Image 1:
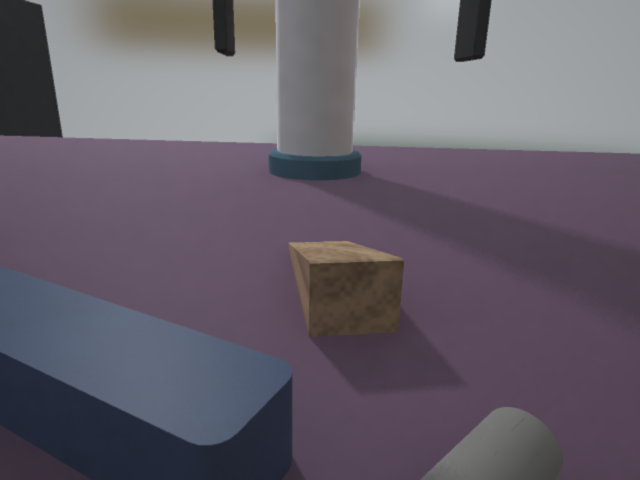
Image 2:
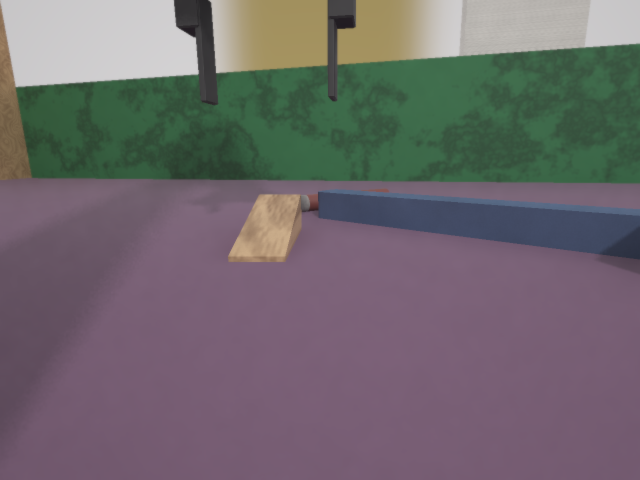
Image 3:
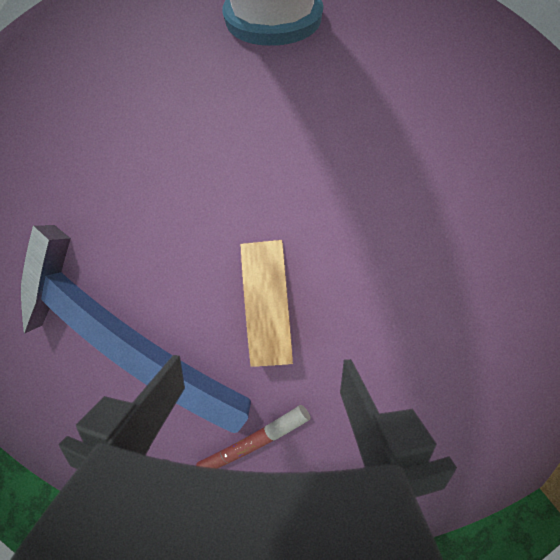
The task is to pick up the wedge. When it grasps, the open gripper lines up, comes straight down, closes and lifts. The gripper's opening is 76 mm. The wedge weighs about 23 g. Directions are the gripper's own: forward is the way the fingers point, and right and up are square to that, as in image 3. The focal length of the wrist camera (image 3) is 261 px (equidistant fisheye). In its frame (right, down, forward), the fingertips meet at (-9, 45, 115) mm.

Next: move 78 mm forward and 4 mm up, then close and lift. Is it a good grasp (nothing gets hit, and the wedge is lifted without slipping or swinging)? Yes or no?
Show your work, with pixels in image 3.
Open fingertips: (218, 316) and (319, 318)
Their height above the table: 9 mm
Way in: clear.
The fingers overlap it by 12 mm from their tips.
Width at the pads: 31 mm
Once gripped, the pads press on it about 5° from head-on.
Weight: about 23 g
Center of mass: (268, 316), 1 mm horizontally from the middle of where it's gripped
The pads can hold that.
Answer: Yes
